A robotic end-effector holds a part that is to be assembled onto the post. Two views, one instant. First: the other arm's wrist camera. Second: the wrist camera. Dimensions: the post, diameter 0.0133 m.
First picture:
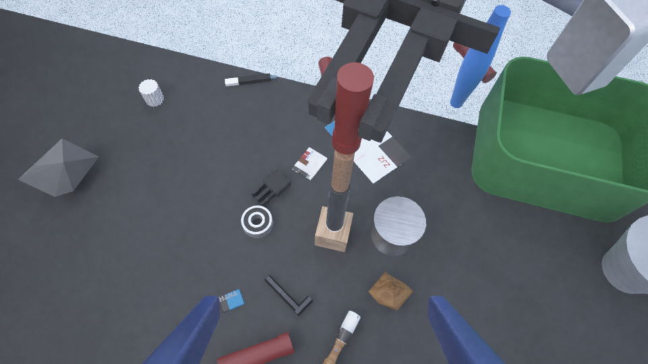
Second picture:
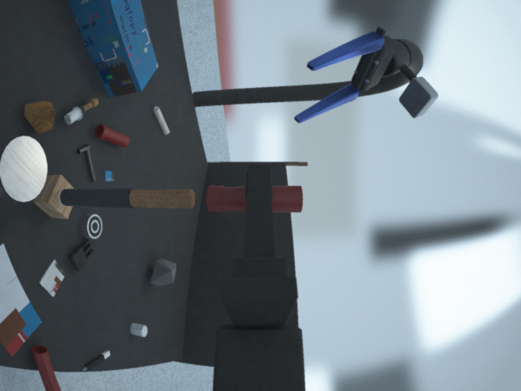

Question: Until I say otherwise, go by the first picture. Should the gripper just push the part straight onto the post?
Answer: Yes. It's lined up and straight, so slide it straight on.
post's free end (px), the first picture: (344,151)
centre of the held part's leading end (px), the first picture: (346,142)
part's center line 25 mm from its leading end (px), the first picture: (349,119)
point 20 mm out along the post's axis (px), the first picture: (347,135)
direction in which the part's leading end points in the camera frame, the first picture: [-0.03, 0.44, 0.90]
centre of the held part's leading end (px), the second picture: (209,198)
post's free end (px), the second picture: (192,198)
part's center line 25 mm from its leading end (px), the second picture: (245,199)
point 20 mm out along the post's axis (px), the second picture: (220,199)
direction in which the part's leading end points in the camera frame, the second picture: [-1.00, 0.00, 0.00]
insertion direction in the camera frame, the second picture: [-1.00, 0.00, 0.00]
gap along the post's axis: 11.9 mm
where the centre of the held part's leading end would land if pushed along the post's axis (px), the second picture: (192,198)
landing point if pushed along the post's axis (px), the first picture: (344,151)
